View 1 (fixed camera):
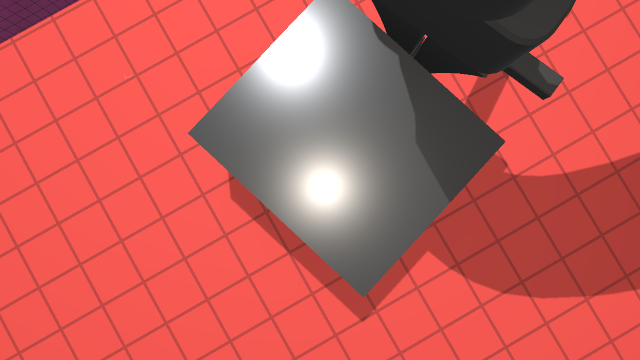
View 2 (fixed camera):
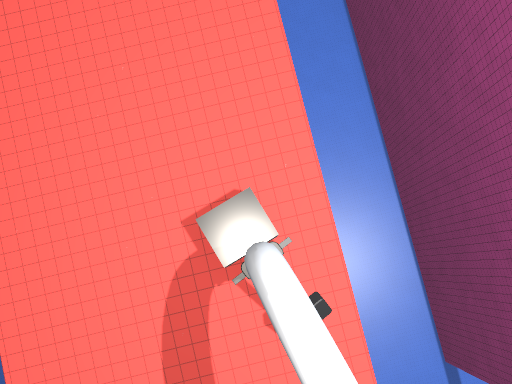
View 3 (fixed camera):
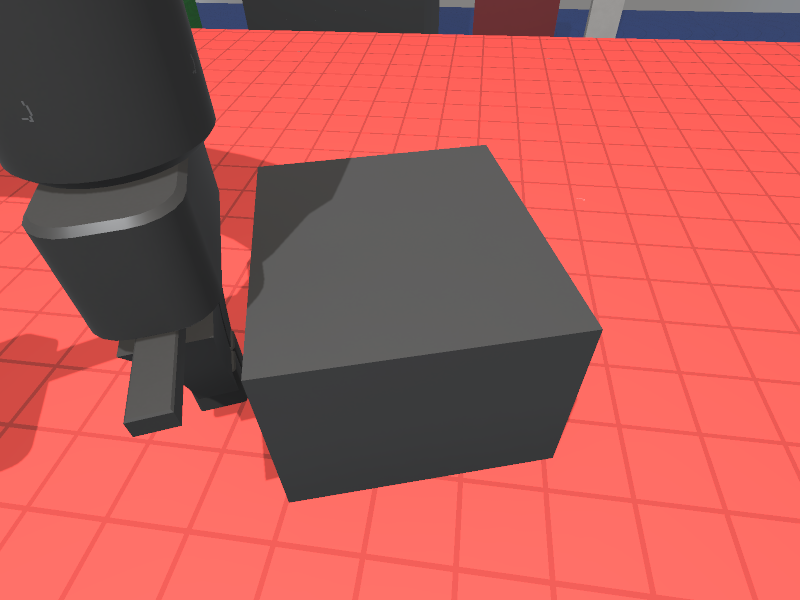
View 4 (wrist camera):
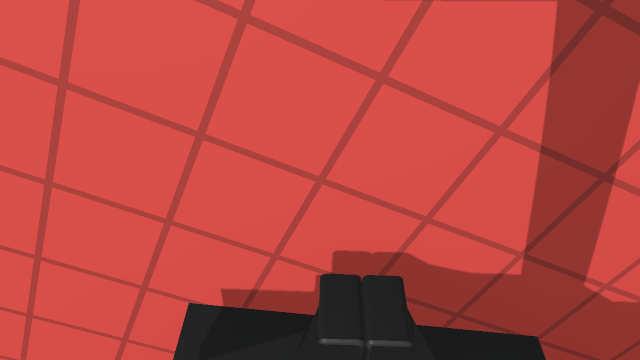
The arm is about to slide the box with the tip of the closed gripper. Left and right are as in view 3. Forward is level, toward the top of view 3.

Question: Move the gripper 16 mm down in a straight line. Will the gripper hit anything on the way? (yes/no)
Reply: yes
